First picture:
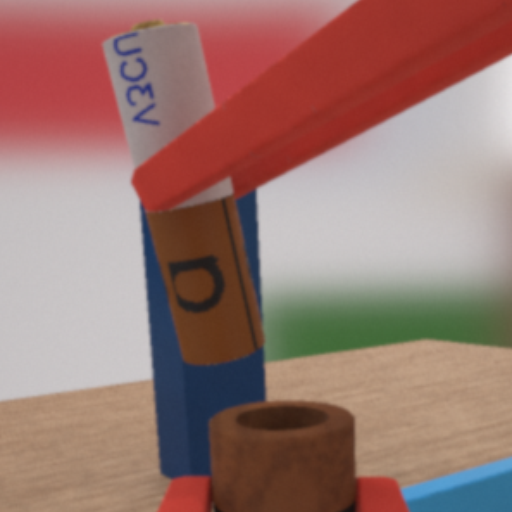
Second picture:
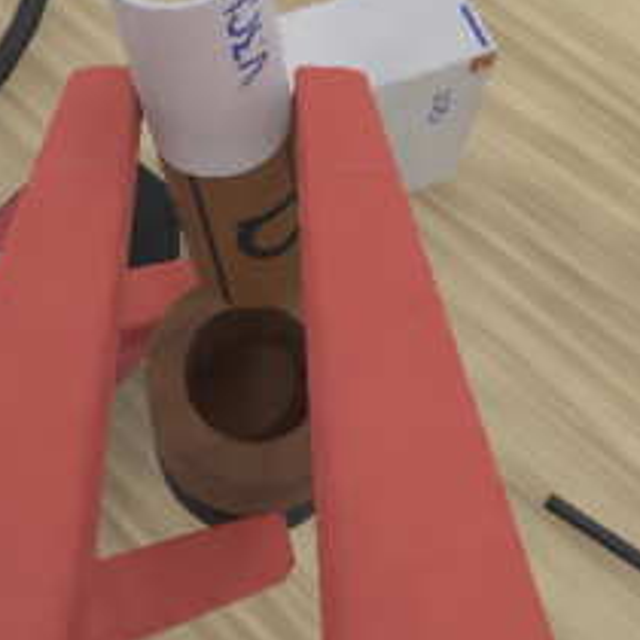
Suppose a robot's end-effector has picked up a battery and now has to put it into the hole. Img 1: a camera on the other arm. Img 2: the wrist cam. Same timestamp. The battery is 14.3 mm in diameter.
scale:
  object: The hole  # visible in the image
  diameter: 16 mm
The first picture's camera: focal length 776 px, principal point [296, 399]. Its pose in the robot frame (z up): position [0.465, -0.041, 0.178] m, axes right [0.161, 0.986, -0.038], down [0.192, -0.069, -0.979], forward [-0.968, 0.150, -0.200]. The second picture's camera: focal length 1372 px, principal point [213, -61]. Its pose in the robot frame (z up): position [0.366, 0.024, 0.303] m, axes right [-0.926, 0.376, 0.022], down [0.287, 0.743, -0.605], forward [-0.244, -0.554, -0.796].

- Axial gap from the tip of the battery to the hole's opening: 11 mm
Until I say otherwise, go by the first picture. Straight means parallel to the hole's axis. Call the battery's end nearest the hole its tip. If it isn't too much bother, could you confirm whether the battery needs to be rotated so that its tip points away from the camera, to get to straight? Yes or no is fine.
No
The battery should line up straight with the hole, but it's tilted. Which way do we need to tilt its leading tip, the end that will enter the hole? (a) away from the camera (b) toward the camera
b
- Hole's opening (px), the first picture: [282, 417]
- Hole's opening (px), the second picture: [253, 371]
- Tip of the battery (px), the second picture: [255, 251]
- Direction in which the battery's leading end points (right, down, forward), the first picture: [0.19, 0.92, 0.34]
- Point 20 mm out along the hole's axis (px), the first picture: [278, 299]
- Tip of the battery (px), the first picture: [224, 351]
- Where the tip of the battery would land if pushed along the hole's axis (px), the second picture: [254, 289]
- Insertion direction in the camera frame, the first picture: [0.03, 0.97, 0.24]
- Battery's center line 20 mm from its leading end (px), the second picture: [229, 146]
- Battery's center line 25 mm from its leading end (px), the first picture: [189, 203]
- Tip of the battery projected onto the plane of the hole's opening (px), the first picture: [228, 415]
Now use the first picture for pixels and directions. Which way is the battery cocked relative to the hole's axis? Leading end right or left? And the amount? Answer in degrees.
10° right
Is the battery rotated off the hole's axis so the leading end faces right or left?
Right
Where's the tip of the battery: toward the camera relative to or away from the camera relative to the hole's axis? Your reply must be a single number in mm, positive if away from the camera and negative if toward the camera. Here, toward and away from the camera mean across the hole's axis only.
3
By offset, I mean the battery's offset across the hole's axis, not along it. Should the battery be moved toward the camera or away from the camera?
toward the camera
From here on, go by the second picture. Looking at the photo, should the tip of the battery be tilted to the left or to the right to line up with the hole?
To the left.
